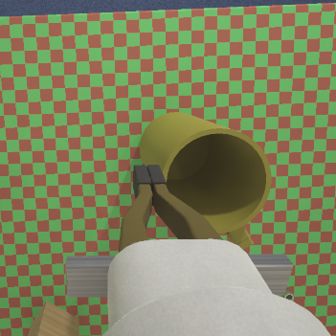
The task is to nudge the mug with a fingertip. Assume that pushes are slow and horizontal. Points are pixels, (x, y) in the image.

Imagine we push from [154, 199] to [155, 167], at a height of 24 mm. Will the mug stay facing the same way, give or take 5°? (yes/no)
no
